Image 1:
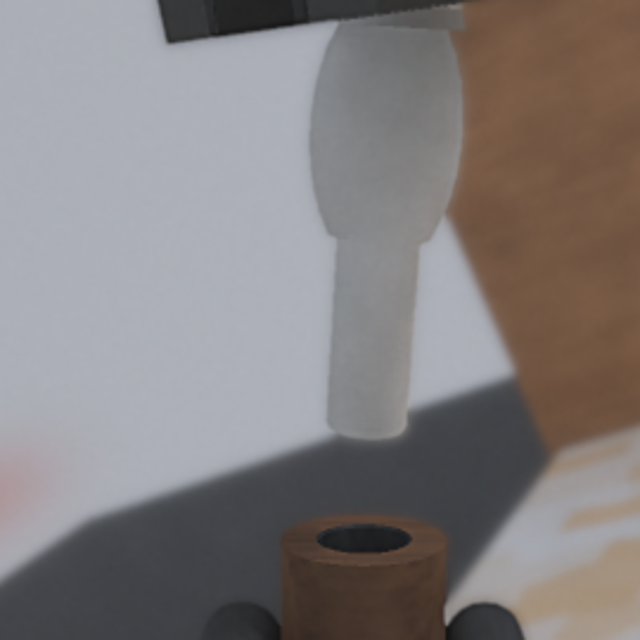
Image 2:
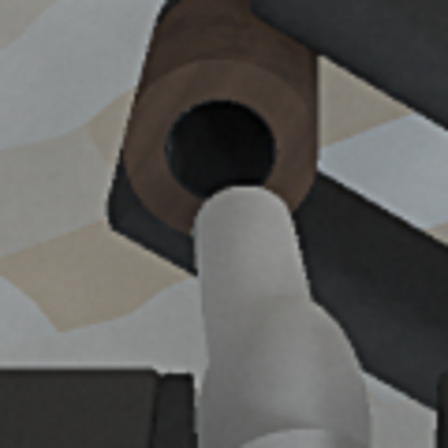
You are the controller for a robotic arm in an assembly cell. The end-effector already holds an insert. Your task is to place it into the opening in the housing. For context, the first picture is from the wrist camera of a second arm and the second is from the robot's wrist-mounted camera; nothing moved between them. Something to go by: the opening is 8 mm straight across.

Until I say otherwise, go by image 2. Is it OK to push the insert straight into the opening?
Not yet. Tilt the insert's back end 7 degrees left, pivoting on its leading end. Move the insert 2.2 mm left and 0.9 mm toward the camera. Then slide it straight in.
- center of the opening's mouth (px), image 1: x=364, y=538
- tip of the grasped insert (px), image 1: x=366, y=427
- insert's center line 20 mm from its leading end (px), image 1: x=381, y=192
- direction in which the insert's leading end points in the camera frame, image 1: [-0.07, 0.95, 0.31]
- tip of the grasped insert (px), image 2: x=242, y=229
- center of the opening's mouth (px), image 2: x=221, y=151
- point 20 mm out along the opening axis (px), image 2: x=204, y=278
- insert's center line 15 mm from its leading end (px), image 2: x=263, y=341
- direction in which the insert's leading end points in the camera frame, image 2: [-0.13, -0.28, 0.95]
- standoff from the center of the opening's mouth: 10.7 mm
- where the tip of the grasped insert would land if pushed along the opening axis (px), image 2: x=248, y=165
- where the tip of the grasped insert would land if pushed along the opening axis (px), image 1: x=365, y=546
